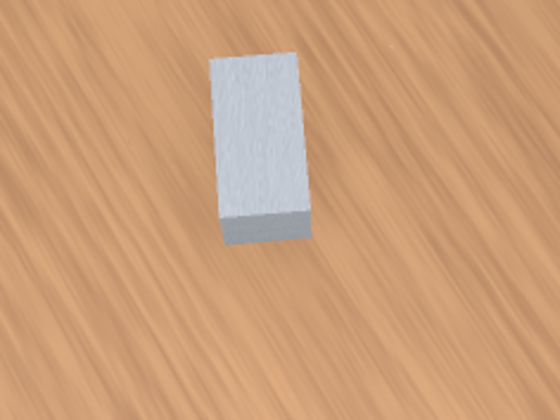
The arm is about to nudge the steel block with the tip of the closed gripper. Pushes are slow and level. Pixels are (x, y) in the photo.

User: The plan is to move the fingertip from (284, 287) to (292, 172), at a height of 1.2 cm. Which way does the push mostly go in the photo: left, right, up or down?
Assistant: up

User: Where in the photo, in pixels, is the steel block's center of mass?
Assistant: (260, 148)

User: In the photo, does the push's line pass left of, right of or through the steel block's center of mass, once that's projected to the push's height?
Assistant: Right of it

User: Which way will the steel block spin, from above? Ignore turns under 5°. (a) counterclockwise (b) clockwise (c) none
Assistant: a
